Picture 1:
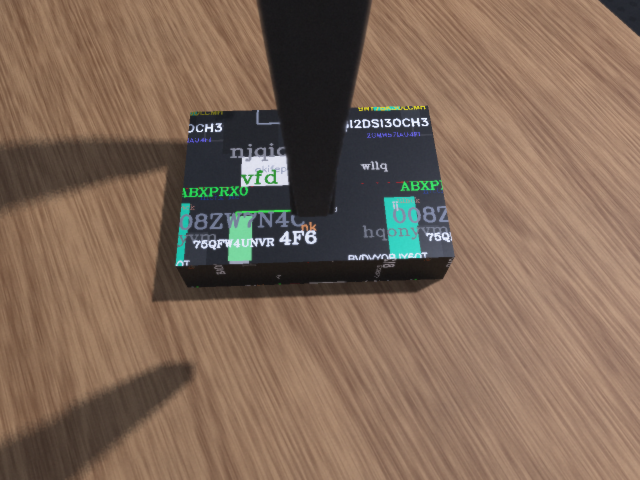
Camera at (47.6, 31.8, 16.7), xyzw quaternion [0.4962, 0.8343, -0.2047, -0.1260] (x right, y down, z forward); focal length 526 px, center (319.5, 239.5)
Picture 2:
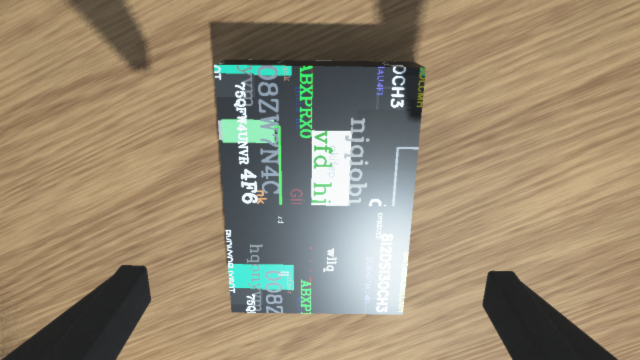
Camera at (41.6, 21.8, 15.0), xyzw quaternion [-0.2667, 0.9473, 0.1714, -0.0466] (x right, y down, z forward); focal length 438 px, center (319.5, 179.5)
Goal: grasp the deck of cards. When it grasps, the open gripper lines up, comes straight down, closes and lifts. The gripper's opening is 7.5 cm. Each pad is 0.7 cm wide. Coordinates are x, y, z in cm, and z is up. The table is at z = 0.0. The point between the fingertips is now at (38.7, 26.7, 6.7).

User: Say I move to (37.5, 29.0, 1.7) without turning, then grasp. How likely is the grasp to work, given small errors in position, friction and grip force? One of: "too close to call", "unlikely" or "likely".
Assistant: too close to call

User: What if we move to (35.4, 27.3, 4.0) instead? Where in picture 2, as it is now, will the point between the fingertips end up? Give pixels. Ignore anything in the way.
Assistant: (401, 300)

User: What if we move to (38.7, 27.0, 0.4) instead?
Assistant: (315, 191)
